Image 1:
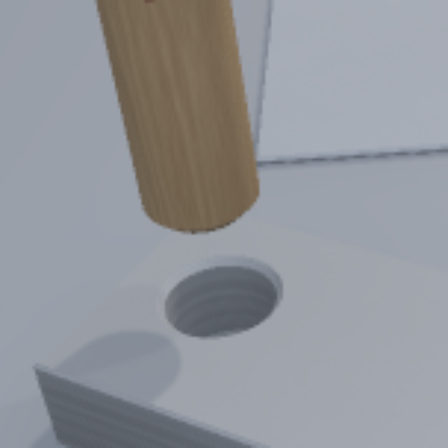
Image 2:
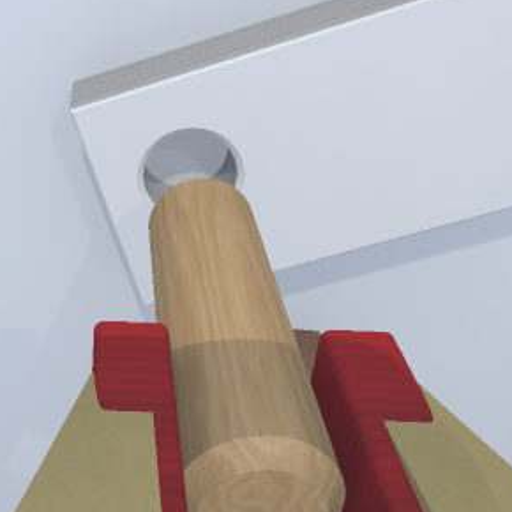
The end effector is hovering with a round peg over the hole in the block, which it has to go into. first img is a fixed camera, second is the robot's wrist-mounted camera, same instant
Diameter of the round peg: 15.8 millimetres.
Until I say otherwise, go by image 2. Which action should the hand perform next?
It's lined up and straight, so guide it straight in.
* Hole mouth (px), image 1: (219, 295)
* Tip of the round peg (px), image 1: (203, 206)
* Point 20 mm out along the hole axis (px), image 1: (196, 177)
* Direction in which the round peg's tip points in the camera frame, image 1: [0.11, 0.70, 0.71]
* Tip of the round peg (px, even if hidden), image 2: (199, 219)
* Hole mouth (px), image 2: (190, 178)
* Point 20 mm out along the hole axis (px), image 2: (202, 235)
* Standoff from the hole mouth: 15 mm
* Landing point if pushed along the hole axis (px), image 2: (190, 177)
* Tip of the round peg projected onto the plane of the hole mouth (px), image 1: (220, 295)
